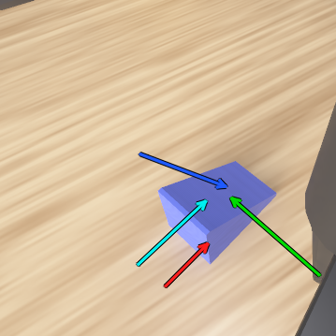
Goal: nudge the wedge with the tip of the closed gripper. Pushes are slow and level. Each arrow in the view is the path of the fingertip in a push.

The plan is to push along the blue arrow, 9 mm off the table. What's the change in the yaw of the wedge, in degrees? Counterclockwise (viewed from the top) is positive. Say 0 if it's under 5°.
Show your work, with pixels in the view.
The push goes from (140, 154) to (225, 186).
In the view, it goes mostly right.
The center of mass is at (213, 208).
The push's line passes above the center of mass.
Pushing right, above the center of mass, turns it clockwise.
Answer: -31
